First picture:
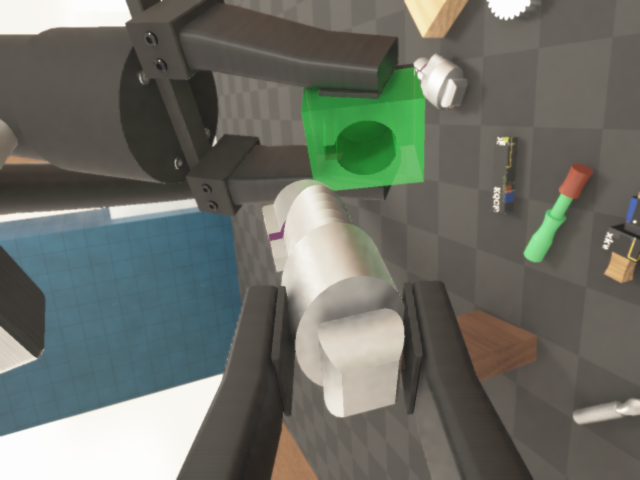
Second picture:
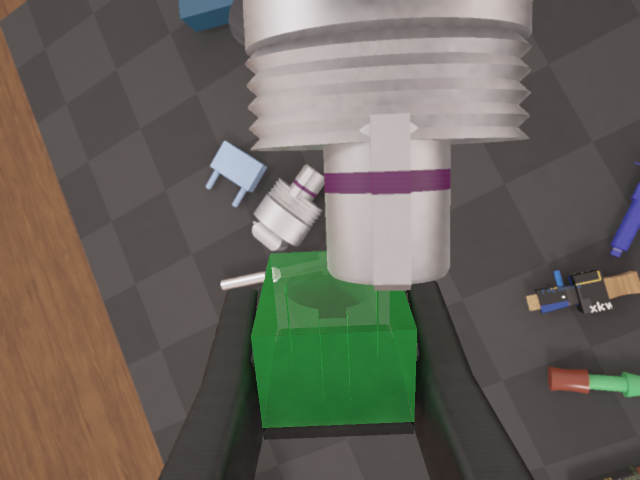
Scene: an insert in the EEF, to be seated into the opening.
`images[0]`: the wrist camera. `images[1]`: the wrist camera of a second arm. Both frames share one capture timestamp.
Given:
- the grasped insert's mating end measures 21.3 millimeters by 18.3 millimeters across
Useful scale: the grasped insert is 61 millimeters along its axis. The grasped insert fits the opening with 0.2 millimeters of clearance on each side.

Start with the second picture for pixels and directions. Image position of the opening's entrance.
(331, 285)

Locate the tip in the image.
(387, 271)

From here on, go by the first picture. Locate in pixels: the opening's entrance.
(365, 149)

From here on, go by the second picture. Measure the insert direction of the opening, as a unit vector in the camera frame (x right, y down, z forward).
[0.05, 0.92, 0.39]

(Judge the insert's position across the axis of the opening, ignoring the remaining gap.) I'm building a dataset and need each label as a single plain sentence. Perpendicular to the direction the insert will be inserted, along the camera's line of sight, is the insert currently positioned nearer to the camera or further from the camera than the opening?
It is positioned nearer to the camera.

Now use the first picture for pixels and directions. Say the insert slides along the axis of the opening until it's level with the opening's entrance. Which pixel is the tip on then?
(305, 179)

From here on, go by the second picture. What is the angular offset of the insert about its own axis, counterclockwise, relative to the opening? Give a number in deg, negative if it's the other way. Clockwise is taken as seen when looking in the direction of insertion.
-4

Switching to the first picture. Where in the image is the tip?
(303, 204)

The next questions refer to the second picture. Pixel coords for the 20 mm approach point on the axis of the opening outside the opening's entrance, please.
(326, 189)

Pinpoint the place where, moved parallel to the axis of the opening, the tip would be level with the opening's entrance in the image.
(387, 339)

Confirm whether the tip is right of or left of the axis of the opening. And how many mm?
Right, 10 mm

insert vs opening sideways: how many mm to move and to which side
10 mm, left

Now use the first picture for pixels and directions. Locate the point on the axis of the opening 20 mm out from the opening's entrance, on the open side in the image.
(370, 190)

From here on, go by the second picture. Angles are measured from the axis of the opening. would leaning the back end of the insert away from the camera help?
no

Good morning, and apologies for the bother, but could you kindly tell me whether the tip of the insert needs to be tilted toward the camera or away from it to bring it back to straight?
Away

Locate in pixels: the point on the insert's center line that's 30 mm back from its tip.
(384, 66)

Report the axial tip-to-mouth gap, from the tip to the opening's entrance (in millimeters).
12 mm

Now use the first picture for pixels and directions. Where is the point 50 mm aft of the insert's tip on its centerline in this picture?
(353, 343)

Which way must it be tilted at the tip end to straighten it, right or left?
right
